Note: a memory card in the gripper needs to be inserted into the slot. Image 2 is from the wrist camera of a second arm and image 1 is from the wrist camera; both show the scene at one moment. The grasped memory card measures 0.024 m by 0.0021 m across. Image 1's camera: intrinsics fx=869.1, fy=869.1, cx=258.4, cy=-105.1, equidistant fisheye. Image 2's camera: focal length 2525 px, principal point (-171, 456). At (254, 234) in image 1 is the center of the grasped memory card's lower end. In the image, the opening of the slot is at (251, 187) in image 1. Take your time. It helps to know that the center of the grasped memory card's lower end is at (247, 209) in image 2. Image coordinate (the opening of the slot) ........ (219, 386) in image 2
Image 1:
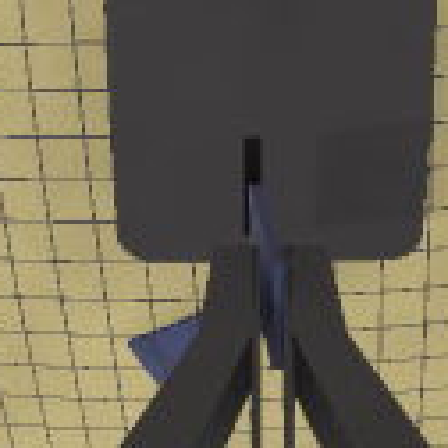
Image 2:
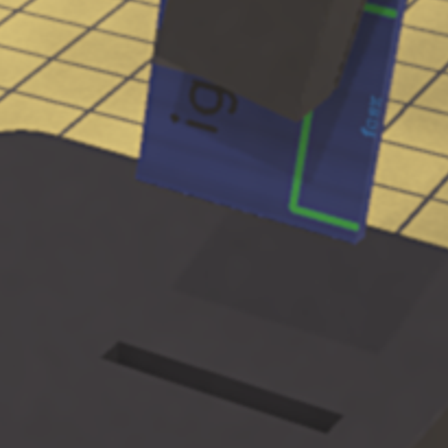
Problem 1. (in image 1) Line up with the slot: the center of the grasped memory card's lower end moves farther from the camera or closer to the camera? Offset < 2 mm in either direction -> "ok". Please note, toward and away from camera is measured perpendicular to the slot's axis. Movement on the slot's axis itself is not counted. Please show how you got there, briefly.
Image 1: leading end at (254, 234), slot at (251, 187)
Image 2: leading end at (247, 209), slot at (219, 386)
Let g be the gap along the axis, d the offset away from image 1's camera, and s the offset to the right in image 1
s ≈ 0.8 mm
In image 1 it looks 10.0 mm out along the axis: 0.45 g + 0.89 d = 10.0
In image 2 it looks 17.6 mm out along the axis: 0.85 g - 0.23 d + 0.48 s = 17.6
Solving: g = 20.5 mm, d = 0.9 mm
Answer: ok
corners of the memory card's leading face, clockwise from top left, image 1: (249, 184), (259, 184), (259, 280), (250, 281)
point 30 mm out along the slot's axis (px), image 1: (250, 254)
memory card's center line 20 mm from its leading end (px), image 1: (268, 285)
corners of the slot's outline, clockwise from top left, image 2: (99, 358), (118, 341), (344, 415), (326, 434)
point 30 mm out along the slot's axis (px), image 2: (244, 123)
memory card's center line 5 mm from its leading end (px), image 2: (254, 161)
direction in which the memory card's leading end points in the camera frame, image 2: [-0.07, 0.89, 0.46]
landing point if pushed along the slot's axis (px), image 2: (230, 385)
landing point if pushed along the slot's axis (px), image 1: (255, 190)
